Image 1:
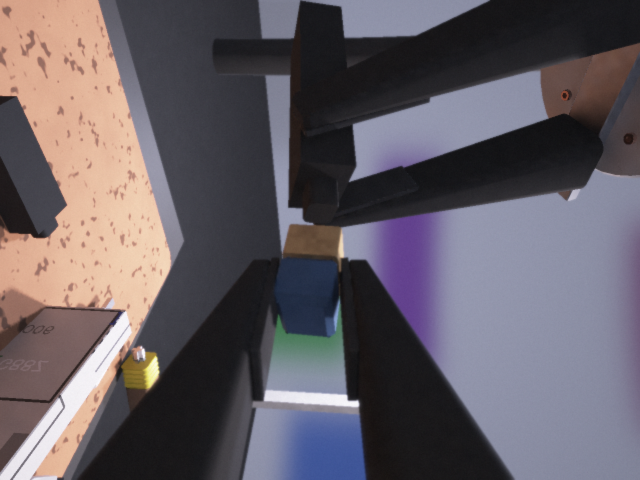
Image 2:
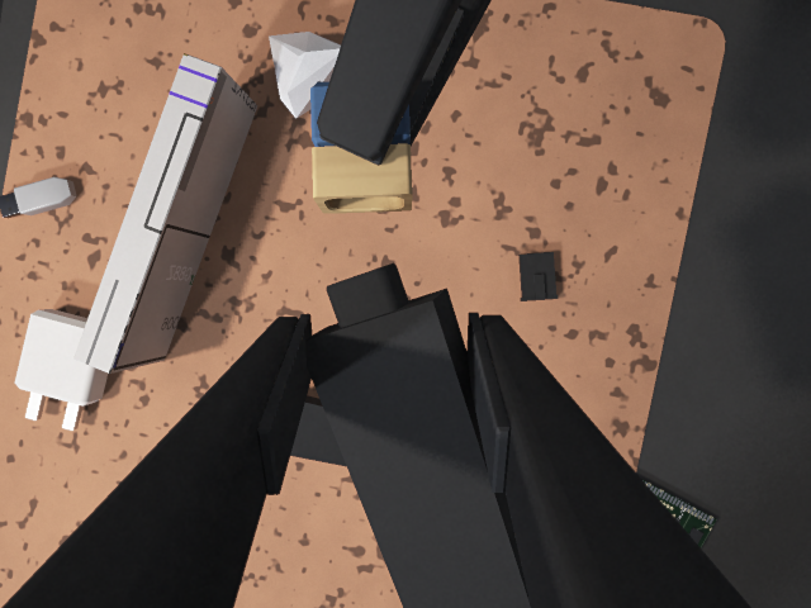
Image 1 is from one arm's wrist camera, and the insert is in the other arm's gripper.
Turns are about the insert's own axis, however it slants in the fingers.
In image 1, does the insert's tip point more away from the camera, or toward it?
Toward
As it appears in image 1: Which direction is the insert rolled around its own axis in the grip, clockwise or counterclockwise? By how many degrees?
Clockwise, 15°
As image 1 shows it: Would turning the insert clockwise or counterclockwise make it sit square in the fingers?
Counterclockwise
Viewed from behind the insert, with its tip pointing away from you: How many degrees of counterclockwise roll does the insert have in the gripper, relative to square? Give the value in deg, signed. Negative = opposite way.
15
